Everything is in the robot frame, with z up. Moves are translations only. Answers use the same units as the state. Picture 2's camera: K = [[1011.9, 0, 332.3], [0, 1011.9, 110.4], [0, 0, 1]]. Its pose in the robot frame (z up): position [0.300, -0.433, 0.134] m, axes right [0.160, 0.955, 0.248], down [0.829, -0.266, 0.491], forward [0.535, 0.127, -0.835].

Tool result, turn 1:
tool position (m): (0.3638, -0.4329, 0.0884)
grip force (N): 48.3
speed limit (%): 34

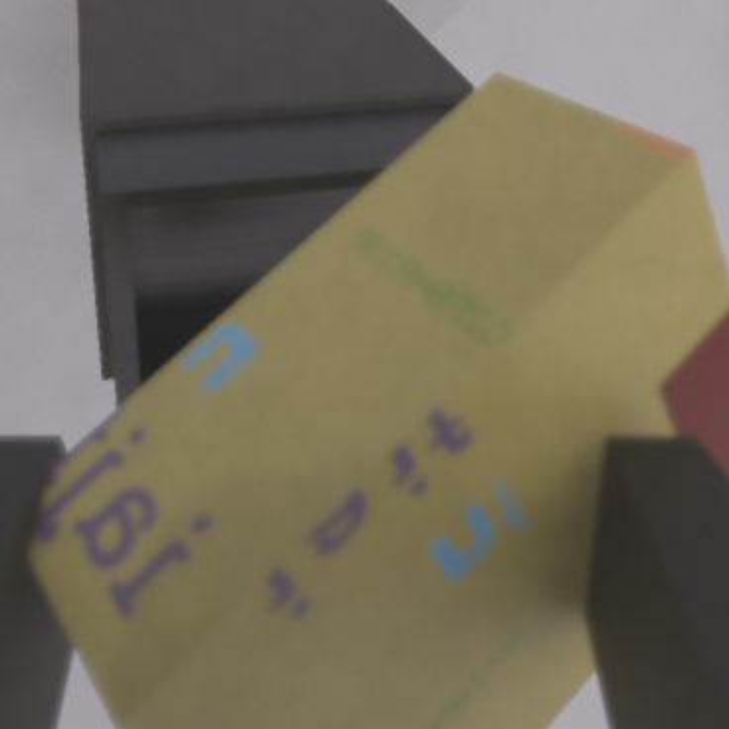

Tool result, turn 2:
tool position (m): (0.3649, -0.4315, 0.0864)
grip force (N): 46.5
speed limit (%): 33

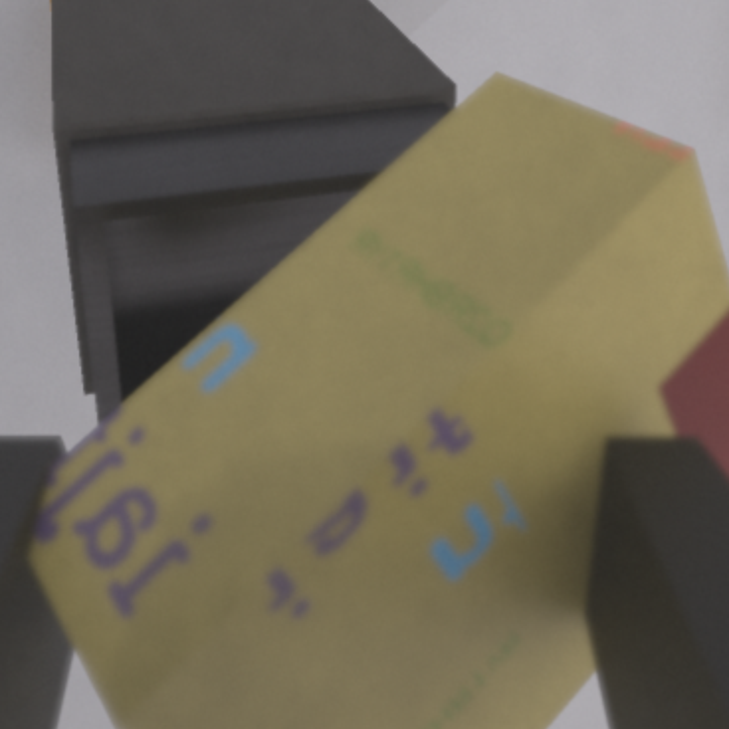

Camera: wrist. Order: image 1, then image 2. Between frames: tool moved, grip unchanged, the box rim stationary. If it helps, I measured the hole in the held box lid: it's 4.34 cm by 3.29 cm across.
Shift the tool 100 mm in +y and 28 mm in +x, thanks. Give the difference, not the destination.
(0.0280, 0.1000, 0.0000)
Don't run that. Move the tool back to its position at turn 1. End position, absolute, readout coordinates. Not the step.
(0.3638, -0.4329, 0.0884)
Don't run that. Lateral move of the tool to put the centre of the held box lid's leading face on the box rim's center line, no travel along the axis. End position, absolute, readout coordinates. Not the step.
(0.3694, -0.4335, 0.0870)
